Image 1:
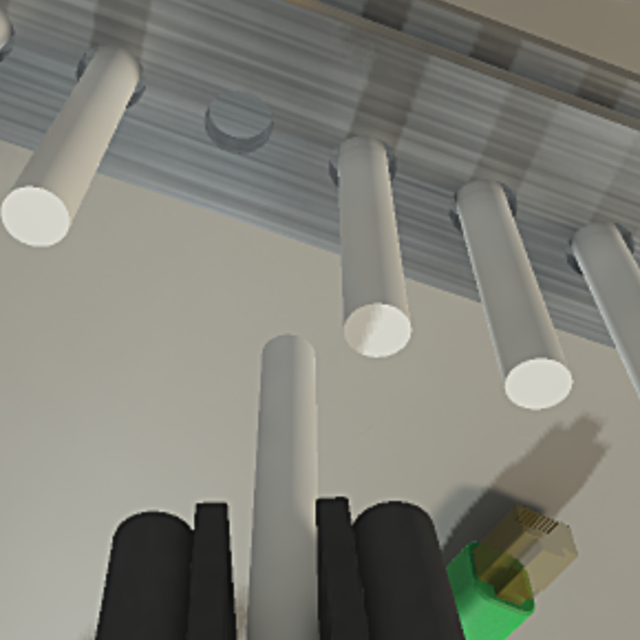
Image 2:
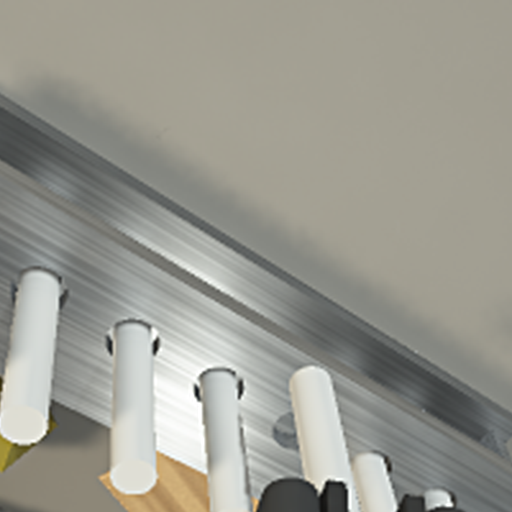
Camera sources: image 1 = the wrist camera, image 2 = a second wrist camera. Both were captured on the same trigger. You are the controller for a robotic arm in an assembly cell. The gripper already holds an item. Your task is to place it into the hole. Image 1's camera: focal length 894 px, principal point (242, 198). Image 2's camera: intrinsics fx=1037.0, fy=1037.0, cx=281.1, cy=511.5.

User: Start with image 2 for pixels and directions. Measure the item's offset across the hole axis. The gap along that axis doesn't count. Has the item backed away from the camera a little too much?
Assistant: No

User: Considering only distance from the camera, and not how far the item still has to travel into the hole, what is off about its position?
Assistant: It is too close to the camera
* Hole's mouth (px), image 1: (238, 123)
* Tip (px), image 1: (288, 355)
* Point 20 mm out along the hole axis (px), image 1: (222, 206)
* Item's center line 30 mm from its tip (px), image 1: (284, 588)
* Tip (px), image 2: (310, 384)
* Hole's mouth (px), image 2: (296, 430)
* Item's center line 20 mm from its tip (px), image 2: (327, 474)
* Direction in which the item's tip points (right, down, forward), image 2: [-0.09, -0.66, 0.75]
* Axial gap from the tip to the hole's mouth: 17.5 mm
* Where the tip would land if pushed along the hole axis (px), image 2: (295, 318)
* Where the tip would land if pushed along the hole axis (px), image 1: (292, 268)

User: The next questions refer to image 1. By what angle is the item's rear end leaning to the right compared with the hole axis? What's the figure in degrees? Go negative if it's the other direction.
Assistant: 1

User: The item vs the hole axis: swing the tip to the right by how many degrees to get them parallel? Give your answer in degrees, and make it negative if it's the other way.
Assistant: 1
